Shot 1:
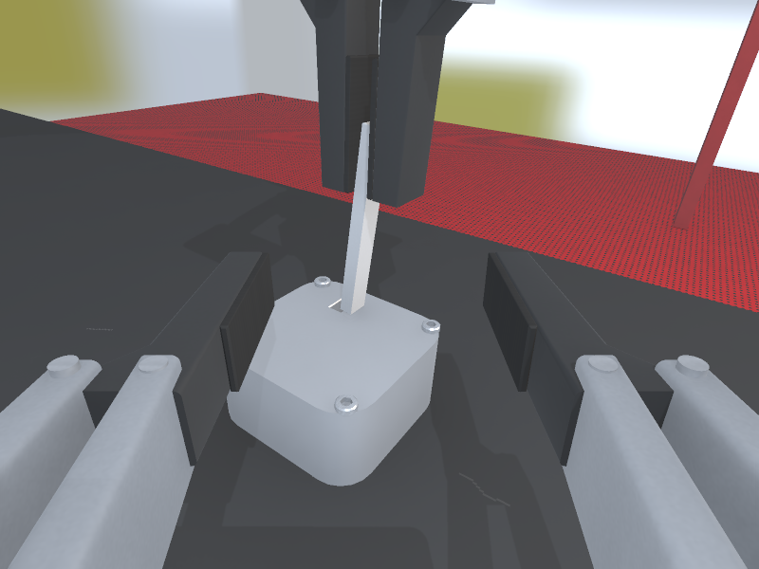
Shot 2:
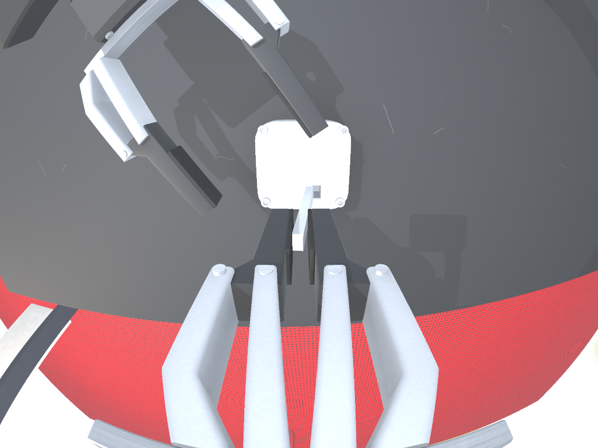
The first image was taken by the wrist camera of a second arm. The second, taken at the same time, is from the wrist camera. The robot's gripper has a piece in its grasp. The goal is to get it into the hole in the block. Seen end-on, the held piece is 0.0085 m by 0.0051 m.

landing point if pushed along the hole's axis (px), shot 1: (352, 308)
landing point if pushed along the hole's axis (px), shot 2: (309, 191)
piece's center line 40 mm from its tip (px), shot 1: (365, 213)
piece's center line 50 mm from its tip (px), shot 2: (302, 223)
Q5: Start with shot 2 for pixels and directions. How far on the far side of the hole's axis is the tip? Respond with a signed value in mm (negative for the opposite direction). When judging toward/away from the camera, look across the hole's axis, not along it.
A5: -1
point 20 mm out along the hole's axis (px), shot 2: (318, 202)
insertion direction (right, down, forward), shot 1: [-0.05, 0.87, 0.50]
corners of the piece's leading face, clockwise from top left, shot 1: (340, 309), (353, 300), (364, 306), (350, 315)
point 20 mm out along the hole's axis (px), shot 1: (343, 258)
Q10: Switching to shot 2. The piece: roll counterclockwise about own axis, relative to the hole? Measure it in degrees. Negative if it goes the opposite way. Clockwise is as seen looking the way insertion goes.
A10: 0
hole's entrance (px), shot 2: (316, 192)
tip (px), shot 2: (309, 192)
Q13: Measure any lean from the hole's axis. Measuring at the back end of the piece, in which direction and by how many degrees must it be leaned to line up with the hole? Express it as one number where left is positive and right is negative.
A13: -6°
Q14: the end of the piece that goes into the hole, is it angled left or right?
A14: right
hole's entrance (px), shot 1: (342, 304)
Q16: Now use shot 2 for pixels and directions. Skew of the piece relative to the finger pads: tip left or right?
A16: right
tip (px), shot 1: (352, 307)
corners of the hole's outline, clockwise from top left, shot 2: (312, 185), (321, 185), (320, 198), (312, 198)
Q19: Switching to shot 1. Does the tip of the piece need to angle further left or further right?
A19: Further right
